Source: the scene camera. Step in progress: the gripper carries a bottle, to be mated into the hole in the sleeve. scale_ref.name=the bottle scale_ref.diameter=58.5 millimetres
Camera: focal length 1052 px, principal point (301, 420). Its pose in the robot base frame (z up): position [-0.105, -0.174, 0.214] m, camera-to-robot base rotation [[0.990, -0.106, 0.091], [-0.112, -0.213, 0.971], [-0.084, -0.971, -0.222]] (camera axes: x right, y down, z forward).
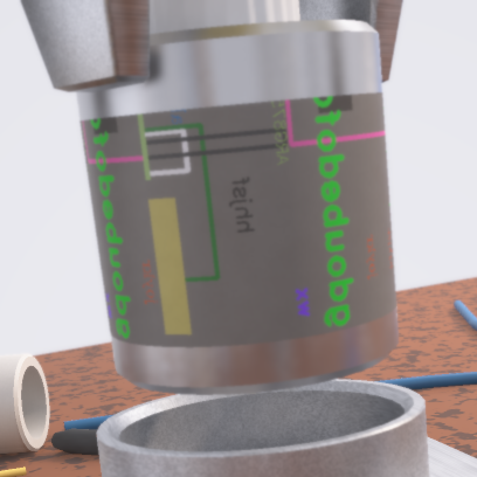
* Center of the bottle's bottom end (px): (258, 359)
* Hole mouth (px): (261, 411)
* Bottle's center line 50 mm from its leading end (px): (232, 109)
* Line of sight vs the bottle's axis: 77°
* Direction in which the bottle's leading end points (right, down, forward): [0.09, 0.96, 0.28]
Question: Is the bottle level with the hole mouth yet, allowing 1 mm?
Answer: No
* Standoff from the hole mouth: 11.4 mm
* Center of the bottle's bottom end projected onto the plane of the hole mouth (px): (263, 413)
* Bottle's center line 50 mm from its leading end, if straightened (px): (234, 109)
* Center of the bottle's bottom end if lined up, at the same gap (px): (256, 358)
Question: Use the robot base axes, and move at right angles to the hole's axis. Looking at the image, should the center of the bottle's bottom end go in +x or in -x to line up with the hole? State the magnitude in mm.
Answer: -x, 0.4 mm
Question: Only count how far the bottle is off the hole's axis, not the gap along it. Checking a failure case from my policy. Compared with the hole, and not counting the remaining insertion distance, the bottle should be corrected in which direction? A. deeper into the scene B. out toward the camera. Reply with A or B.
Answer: A
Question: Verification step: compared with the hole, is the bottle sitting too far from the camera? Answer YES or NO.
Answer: NO
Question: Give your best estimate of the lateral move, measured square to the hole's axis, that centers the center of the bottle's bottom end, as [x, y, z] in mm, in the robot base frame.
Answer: [-0.4, 2.0, 0.0]
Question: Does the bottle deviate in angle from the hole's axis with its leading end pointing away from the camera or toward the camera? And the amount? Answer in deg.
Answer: Away, 3°
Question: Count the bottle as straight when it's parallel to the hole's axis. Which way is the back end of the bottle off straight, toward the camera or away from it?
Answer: Toward the camera, by 3°.
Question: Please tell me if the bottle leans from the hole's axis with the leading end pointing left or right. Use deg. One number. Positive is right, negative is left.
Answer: +1
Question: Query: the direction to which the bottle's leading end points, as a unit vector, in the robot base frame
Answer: [0.01, 0.06, -1.00]
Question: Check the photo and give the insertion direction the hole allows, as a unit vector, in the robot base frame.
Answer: [0.00, 0.00, -1.00]
